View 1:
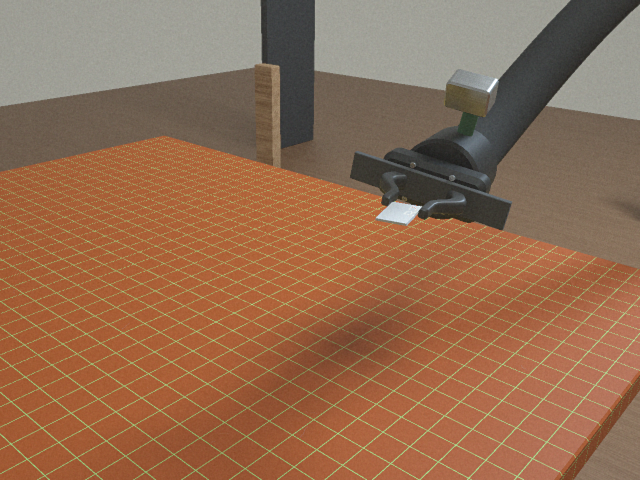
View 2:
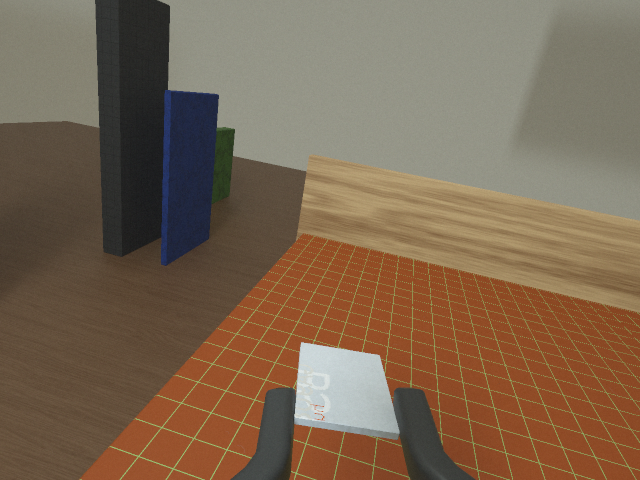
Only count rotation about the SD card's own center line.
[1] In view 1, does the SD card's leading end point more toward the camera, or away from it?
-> Toward
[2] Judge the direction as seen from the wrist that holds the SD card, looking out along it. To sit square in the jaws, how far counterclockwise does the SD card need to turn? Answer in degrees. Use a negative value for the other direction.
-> 10.4
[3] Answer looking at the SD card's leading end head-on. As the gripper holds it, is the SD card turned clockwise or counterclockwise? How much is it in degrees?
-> 10.4 degrees counterclockwise
